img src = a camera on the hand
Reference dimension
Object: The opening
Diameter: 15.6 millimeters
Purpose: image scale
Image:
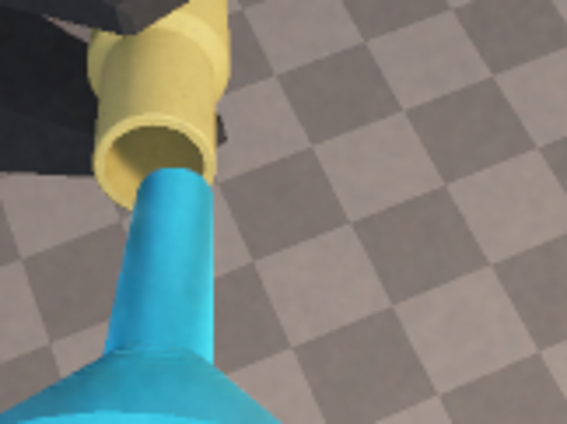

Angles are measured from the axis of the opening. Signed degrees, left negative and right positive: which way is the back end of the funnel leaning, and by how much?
-3°
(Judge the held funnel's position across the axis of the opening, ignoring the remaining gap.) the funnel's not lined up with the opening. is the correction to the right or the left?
to the left
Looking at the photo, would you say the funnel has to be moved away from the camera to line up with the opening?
Yes
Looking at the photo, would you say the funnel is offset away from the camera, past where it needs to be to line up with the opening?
No
